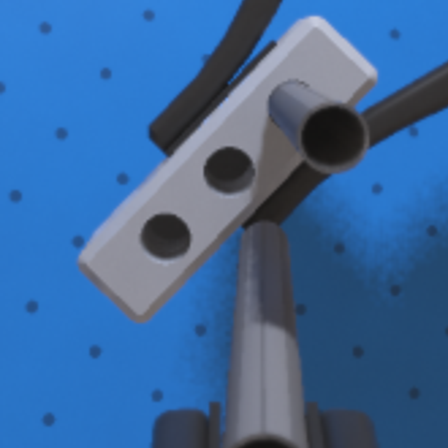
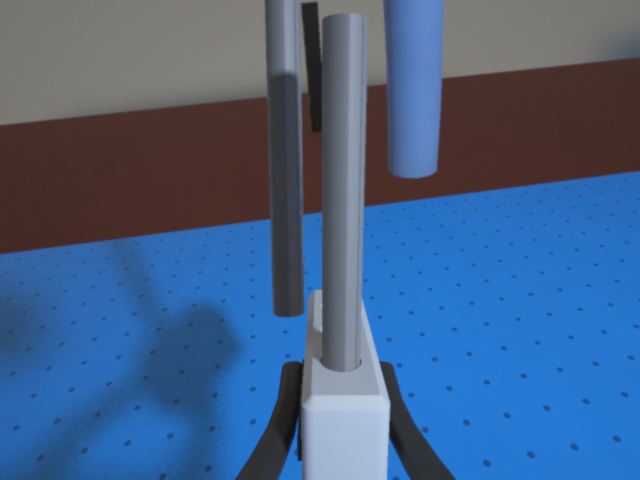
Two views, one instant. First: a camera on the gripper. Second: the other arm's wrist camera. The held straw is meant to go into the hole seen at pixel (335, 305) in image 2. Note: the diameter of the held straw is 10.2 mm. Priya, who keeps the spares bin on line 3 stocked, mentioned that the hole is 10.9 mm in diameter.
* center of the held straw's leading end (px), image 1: [264, 245]
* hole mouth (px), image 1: [165, 238]
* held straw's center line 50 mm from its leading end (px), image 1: [264, 314]
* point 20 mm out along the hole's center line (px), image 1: [161, 256]
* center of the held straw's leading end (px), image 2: [288, 312]
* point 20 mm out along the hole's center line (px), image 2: [336, 250]
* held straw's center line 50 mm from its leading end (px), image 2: [285, 153]
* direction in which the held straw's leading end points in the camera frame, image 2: [0.01, 0.99, 0.16]
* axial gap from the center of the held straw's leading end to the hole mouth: 3 mm
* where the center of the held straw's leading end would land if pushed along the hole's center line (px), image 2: [288, 321]
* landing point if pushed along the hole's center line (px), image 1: [263, 242]

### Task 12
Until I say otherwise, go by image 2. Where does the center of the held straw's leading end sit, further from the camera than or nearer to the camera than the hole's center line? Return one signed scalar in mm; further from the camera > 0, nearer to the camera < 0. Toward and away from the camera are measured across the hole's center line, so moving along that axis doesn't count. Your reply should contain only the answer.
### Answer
-14

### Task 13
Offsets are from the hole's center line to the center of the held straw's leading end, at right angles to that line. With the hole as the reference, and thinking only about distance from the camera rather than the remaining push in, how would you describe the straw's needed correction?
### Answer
Further from the camera

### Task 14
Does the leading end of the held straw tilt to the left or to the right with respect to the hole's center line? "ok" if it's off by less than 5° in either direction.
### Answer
ok

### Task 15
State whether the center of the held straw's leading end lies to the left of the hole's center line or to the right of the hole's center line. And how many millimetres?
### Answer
left, 16 mm

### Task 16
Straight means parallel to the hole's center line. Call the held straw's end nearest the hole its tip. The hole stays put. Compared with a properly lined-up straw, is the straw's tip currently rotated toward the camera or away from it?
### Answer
The tip is rotated 4° toward the camera.

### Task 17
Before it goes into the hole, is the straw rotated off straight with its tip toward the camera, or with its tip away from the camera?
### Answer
It's rotated with its tip toward the camera.

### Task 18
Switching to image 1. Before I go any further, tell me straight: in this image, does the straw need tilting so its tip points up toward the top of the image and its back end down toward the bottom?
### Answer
No

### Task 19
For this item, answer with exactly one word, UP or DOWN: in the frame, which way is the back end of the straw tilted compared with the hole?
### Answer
DOWN

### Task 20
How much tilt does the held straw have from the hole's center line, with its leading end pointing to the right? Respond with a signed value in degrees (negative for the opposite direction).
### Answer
+2

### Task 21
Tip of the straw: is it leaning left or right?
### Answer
Right.
